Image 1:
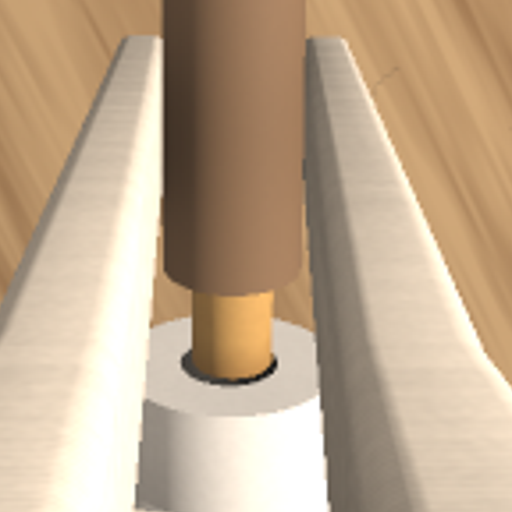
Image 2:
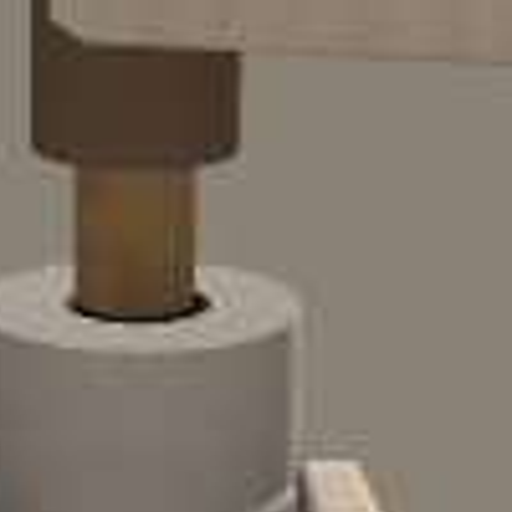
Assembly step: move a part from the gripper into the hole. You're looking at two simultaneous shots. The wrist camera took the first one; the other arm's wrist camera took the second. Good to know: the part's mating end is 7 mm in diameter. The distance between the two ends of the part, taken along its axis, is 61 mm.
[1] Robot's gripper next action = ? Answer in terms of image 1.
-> It's lined up and straight, so guide it straight in.
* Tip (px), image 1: [231, 360]
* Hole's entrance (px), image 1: [228, 362]
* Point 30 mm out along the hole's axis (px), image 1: [230, 35]
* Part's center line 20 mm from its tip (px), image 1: [232, 146]
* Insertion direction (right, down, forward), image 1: [0.00, 0.96, 0.28]
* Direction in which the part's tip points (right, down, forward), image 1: [0.00, 0.96, 0.28]
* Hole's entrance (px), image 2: [137, 303]
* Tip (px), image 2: [134, 299]
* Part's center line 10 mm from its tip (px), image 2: [136, 129]
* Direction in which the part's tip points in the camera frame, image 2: [0.00, 0.95, 0.31]
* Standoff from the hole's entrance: 0.0002 m
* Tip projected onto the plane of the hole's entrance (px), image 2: [134, 302]
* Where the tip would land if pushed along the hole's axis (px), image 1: [231, 361]
